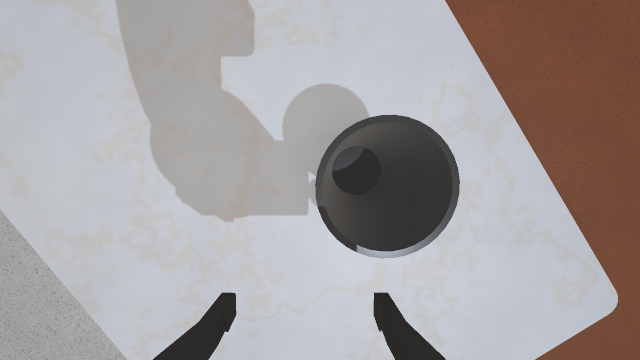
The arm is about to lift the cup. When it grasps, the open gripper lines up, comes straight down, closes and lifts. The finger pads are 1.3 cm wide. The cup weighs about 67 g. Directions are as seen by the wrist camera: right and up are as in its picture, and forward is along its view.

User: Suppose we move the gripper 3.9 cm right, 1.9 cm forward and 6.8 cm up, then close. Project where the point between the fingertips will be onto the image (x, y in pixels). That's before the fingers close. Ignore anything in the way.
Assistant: (370, 179)

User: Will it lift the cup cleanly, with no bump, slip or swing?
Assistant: Yes.
